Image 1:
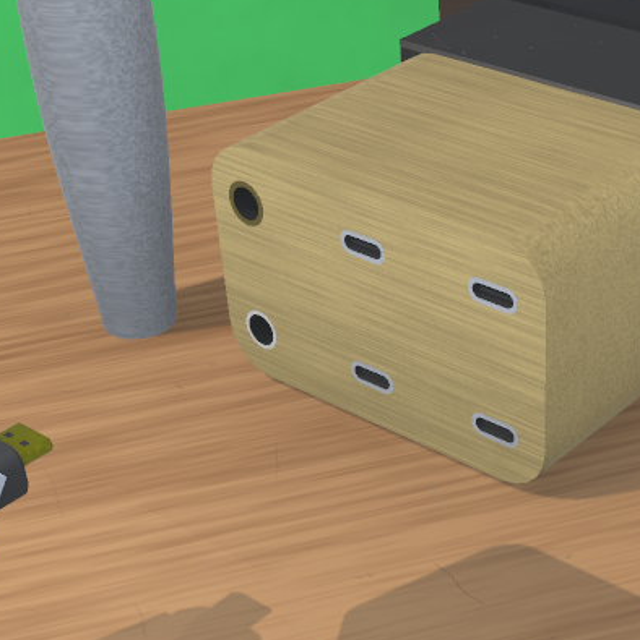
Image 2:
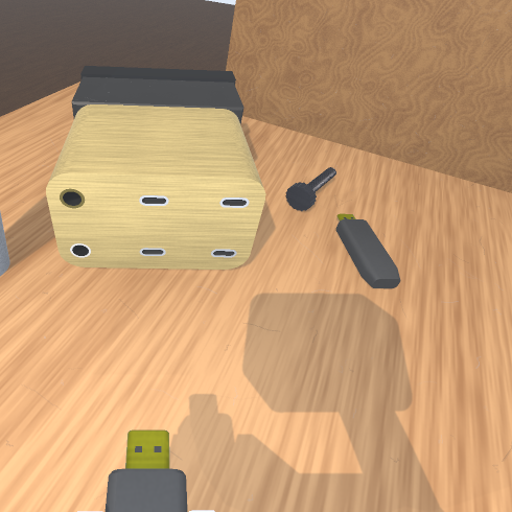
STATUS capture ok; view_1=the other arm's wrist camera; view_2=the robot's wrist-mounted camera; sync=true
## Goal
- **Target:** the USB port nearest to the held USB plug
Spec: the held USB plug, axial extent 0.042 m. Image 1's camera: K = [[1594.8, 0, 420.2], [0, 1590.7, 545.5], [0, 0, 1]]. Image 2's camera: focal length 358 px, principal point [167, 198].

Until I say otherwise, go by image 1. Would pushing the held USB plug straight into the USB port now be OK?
Yes. It's lined up and straight, so guide it straight in.
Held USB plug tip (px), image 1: [35, 435]
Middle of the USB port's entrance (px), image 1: [362, 247]
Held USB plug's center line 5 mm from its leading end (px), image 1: [9, 451]
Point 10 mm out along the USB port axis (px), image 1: [323, 269]
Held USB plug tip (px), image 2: [148, 431]
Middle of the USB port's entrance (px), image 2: [154, 200]
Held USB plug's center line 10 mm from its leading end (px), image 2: [146, 495]
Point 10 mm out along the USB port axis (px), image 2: [153, 219]
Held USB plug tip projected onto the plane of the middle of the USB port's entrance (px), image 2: [154, 201]
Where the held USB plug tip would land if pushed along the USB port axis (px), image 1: [362, 247]
